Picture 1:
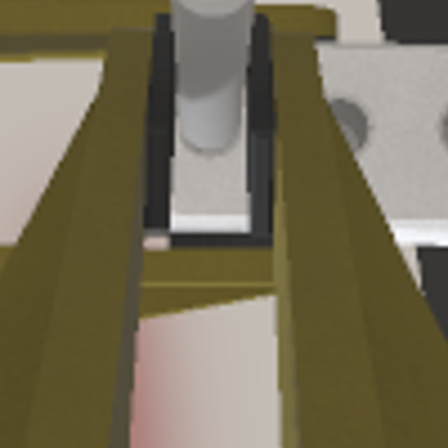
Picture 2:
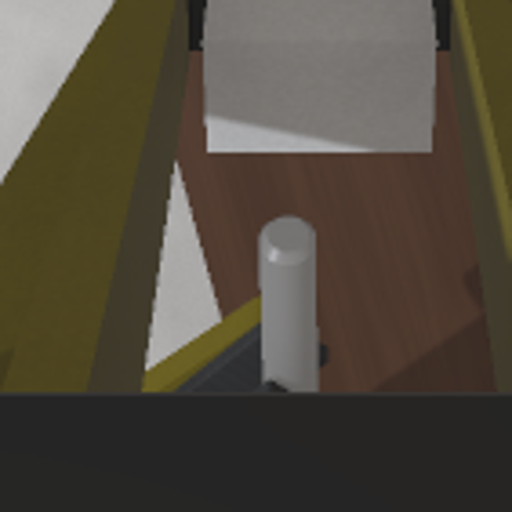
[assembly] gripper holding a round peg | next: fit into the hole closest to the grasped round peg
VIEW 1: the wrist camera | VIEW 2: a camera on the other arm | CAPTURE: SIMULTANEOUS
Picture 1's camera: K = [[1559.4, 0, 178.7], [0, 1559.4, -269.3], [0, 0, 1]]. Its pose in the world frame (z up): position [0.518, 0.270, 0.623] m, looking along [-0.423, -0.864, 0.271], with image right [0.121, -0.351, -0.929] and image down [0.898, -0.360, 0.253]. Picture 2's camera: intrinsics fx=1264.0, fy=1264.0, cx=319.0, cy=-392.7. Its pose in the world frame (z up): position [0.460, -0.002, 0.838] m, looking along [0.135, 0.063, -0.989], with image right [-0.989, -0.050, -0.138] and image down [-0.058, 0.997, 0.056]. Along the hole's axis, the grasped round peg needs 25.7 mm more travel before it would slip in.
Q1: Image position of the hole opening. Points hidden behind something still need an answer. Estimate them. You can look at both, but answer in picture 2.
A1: (325, 80)

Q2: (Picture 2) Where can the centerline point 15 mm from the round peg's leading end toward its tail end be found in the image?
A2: (289, 315)

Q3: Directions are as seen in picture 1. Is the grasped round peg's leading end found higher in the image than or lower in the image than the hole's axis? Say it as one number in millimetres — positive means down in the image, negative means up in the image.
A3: +4.7

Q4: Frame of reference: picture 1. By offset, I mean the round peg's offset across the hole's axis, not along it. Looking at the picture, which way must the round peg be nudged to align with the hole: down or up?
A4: Up

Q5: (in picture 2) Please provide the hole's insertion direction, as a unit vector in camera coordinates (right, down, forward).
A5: [0.00, -0.92, -0.39]

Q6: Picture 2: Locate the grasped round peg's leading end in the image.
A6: (287, 234)

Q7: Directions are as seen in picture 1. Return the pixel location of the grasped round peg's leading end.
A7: (210, 120)

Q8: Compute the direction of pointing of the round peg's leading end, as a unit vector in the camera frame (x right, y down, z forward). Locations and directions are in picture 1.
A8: [0.01, 0.42, 0.91]

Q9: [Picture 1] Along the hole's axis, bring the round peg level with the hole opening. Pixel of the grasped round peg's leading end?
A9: (210, 158)

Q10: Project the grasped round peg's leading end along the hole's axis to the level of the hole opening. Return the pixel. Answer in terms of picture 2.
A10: (285, 79)

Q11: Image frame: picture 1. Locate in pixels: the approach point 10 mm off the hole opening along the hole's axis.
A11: (210, 108)

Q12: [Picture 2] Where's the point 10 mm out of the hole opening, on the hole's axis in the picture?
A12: (324, 142)

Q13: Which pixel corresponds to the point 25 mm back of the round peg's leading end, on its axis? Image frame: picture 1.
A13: (211, 74)

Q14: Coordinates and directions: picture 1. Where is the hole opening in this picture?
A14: (209, 123)
